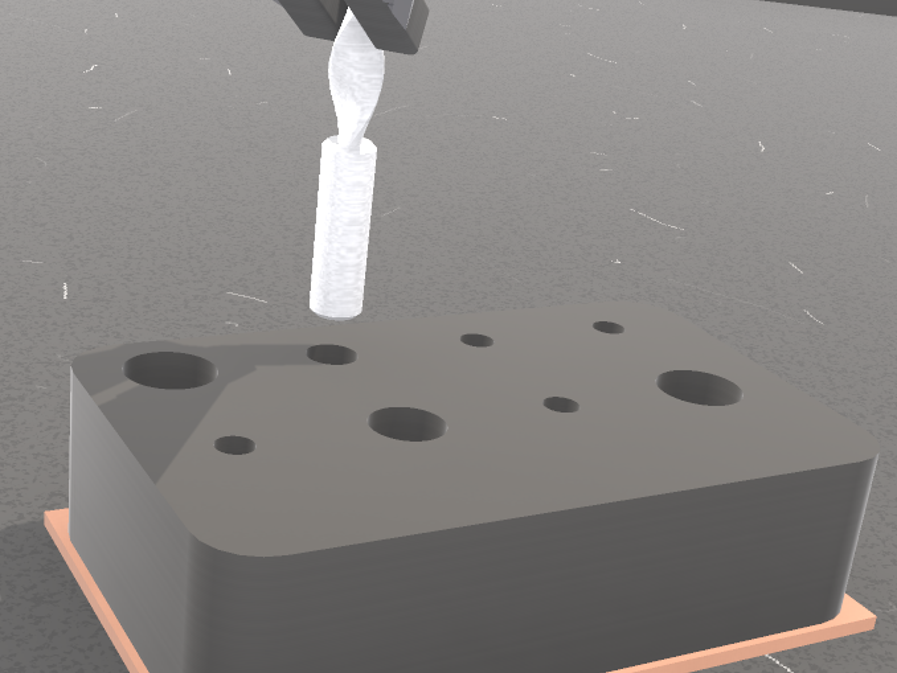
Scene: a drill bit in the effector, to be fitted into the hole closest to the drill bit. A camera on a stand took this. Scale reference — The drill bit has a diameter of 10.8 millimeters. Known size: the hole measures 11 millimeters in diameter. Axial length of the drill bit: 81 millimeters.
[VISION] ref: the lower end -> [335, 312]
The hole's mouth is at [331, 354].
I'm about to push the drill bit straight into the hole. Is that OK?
Yes. It's lined up and straight, so guide it straight in.
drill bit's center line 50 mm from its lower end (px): [356, 71]
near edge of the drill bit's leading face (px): [334, 320]
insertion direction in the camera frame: [-0.11, 0.91, 0.39]
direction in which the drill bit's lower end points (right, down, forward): [-0.11, 0.91, 0.39]
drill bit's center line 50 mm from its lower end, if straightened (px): [356, 71]
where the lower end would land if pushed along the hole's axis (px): [331, 354]
